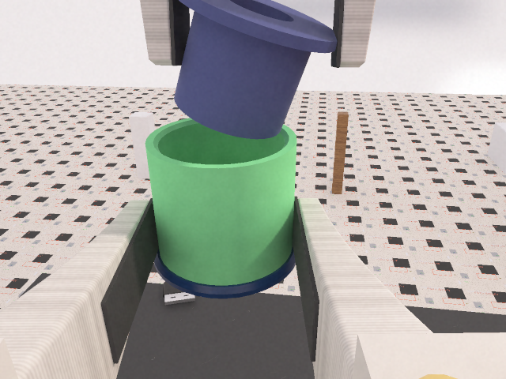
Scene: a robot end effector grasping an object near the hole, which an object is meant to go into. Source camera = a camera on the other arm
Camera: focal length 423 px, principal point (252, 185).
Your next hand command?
Tilt the object's back end 18 deg to the left and 6 deg away from the viewer, pivoting on its leading end. Shift the object 1.7 mm to the left and 5.2 mm toward the viewer. Then push it straight in.
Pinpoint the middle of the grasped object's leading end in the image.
(229, 110)
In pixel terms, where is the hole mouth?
(221, 137)
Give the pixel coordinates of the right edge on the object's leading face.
(280, 124)
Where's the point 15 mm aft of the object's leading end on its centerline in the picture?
(250, 40)
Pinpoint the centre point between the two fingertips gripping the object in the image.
(257, 66)
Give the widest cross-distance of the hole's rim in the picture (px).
127
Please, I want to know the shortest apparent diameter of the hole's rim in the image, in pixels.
45
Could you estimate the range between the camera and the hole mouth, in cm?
8.7 cm
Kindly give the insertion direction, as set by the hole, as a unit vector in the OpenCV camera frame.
[0.01, 0.89, 0.45]
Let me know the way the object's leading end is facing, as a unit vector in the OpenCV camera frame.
[-0.31, 0.81, 0.50]
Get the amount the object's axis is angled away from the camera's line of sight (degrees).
68
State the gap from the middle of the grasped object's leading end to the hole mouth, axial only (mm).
3.9
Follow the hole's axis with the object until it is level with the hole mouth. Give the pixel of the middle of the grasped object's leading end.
(229, 128)
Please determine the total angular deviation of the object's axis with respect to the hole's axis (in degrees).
19
